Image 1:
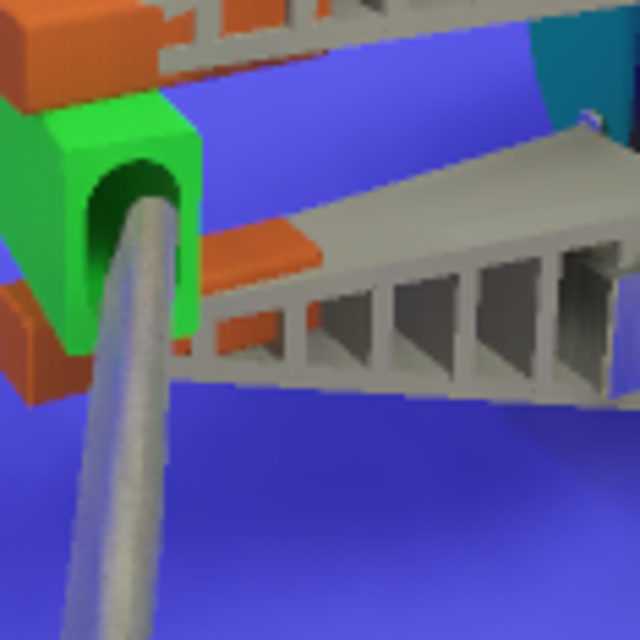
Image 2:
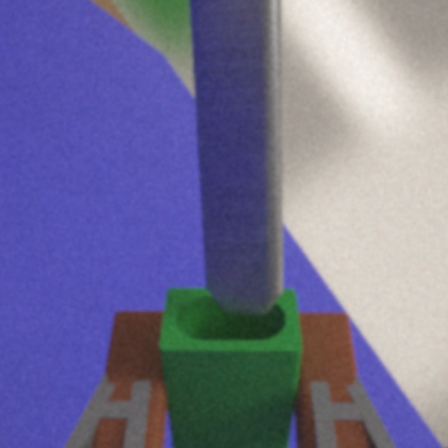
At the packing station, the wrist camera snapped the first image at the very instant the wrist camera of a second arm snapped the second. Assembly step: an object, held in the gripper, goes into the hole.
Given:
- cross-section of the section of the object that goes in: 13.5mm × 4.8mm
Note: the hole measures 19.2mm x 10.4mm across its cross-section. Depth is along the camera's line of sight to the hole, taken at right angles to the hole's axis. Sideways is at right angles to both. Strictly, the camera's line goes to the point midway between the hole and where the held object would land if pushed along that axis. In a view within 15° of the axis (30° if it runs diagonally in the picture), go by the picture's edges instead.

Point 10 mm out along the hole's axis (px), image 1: (168, 293)
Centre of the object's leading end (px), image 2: (244, 310)
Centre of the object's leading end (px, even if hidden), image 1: (142, 233)
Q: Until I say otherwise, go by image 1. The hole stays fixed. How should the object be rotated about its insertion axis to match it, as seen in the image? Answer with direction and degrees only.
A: counterclockwise 17 degrees
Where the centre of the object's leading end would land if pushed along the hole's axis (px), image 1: (135, 224)
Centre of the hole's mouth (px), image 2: (231, 317)
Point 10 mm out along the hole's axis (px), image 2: (231, 275)
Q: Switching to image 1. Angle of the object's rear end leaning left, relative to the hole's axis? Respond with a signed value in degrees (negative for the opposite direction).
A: +21
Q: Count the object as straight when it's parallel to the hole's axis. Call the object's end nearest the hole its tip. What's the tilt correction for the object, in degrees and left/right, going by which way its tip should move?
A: 21° left
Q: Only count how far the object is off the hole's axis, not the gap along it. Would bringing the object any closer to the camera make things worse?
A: Yes
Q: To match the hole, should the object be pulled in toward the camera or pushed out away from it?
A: Pushed out
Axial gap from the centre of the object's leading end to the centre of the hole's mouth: 2.0 mm
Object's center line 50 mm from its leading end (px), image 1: (110, 594)
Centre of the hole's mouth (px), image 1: (133, 244)
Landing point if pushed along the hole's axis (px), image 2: (244, 318)
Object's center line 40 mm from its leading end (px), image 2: (236, 62)
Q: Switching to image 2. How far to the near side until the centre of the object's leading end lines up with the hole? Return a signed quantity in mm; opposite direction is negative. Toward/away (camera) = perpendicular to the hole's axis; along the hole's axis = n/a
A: -0.1
